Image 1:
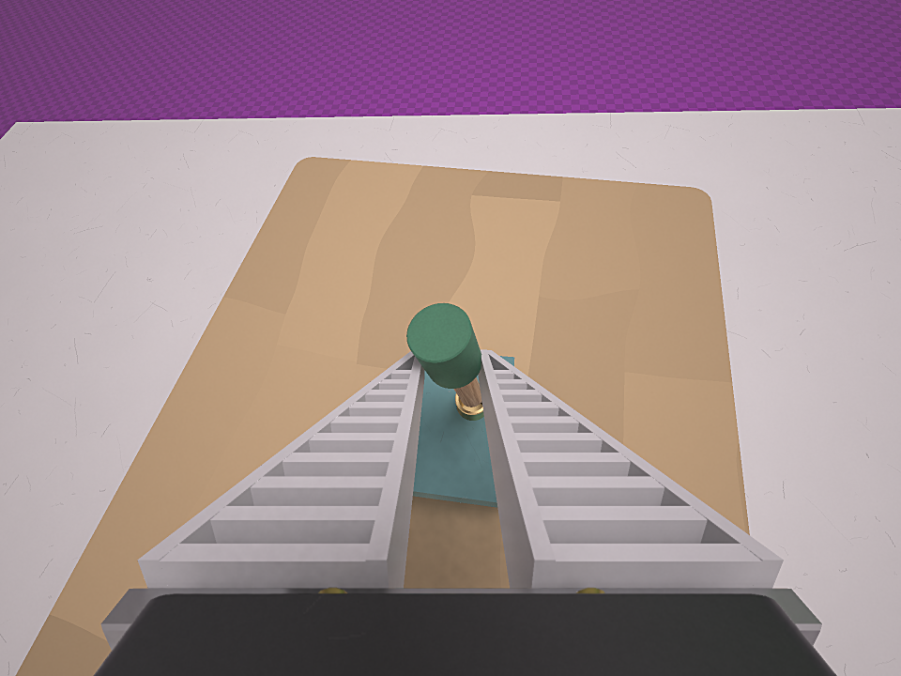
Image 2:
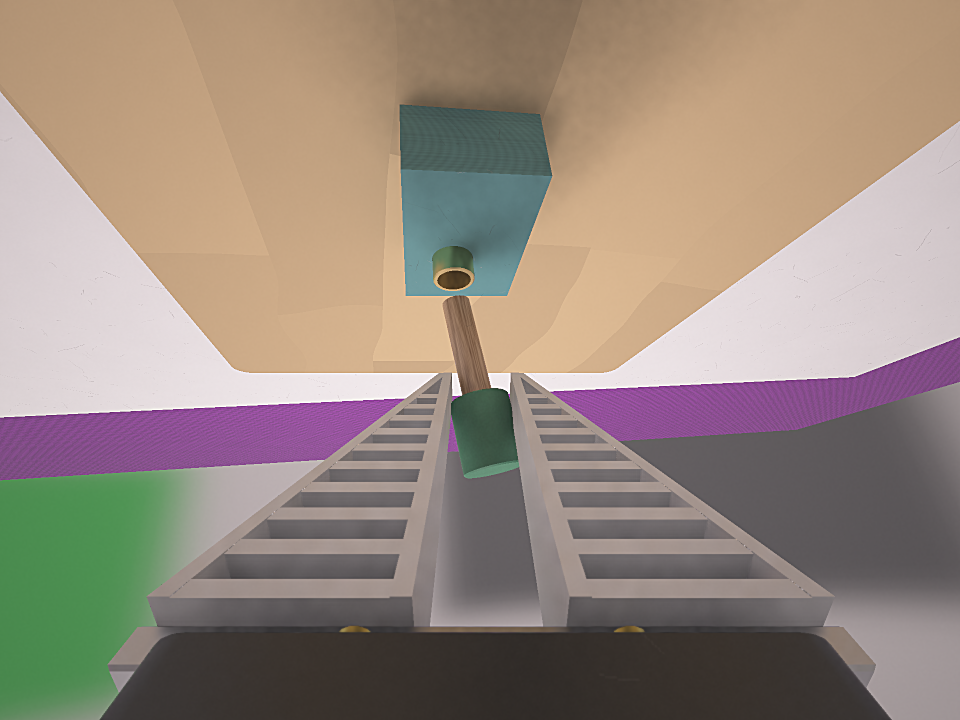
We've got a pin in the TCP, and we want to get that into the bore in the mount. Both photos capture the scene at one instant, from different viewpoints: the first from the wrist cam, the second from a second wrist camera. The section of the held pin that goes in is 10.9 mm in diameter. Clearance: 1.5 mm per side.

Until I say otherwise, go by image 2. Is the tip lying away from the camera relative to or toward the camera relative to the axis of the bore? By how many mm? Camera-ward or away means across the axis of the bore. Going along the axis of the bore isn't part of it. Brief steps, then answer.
Image 2: tip at (455, 303), bore at (454, 280)
Image 1: tip at (471, 395), bore at (472, 397)
Let g be the gap along the axis, d the offset away from image 2's camera, and s the offset to the right in image 2
s ≈ 0.1 mm
In image 2 it looks 8.8 mm out along the axis: 0.83 g + 0.55 d = 8.8
In image 1 it looks 1.0 mm out along the axis: 0.32 g + 0.95 d + 0.04 s = 1.0
Solving: g = 12.8 mm, d = -3.2 mm
Answer: Toward, 3.2 mm
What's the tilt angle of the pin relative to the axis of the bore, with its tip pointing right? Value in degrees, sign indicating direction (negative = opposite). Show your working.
Tip at (455, 303)
50 mm back along its center line: (484, 424)
If it were straight, that would be at (464, 427)
The difference has a component of 19.9 px right
At about 2.86 px/mm, that's 19.9 / 2.86 = 7.0 mm
Its rear end leans asin(7.0 / 50) = 8° that way, so its tip points left
Answer: -8
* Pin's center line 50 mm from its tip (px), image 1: (448, 351)
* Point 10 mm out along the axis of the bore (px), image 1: (471, 391)
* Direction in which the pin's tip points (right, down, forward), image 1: [0.22, 0.44, 0.87]
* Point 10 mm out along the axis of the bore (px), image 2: (455, 301)
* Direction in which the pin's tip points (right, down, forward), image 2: [-0.22, -0.90, 0.38]
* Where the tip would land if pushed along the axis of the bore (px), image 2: (453, 275)
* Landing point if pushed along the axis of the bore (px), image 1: (472, 404)
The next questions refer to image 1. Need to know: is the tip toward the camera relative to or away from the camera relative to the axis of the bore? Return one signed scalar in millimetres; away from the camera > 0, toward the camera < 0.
-3.2
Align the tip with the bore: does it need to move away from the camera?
Yes
